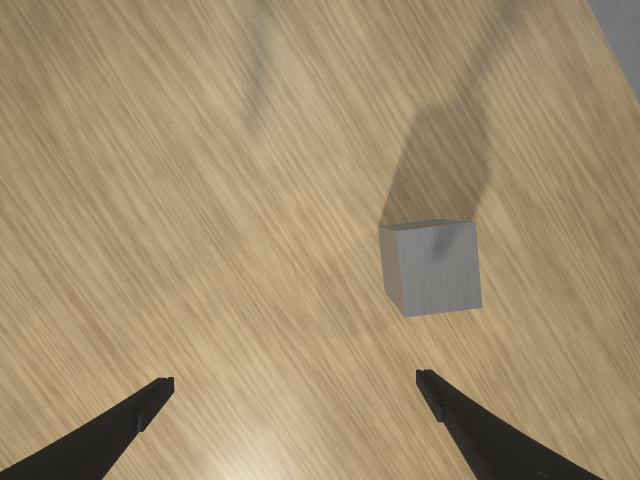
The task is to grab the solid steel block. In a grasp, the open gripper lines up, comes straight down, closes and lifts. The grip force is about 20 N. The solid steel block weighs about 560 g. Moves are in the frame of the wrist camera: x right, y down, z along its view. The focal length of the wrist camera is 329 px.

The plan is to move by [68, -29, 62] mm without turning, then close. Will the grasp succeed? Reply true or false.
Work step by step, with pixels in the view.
Open fingertips: [341, 286] and [502, 281]
Their height above the table: 13 mm
Way in: clear.
The fingers overlap it by 33 mm from their tips.
Width at the pads: 37 mm
Once gripped, the pads press on it about 5° from head-on.
Weight: about 560 g
Center of mass: [423, 262], 14 mm horizontally from the middle of where it's gripped
The pads can hold that.
Answer: true
